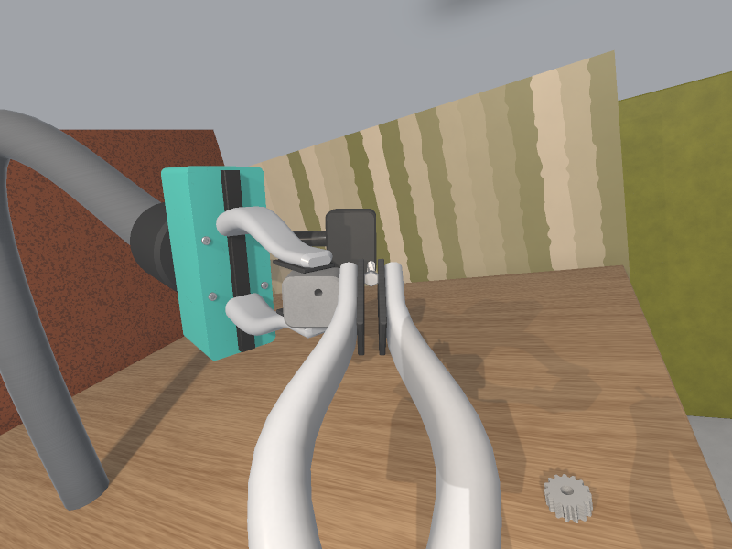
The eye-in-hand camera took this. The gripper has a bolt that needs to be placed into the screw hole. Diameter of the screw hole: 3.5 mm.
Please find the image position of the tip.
(371, 264)

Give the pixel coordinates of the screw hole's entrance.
(318, 292)

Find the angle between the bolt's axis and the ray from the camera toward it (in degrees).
13°

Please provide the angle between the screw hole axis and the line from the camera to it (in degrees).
19°

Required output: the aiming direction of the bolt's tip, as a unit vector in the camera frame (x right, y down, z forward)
[0.02, -0.25, 0.97]

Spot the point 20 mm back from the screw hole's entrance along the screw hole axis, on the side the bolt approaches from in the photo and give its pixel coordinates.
(311, 308)

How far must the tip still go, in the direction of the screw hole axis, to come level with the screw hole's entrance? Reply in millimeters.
10.6 mm

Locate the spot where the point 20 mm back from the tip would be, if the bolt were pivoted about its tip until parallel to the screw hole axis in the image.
(371, 278)

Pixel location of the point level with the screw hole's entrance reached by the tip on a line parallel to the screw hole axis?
(371, 258)

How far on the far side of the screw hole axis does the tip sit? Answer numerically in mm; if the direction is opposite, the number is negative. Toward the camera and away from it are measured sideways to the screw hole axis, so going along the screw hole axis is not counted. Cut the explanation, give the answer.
-19.6
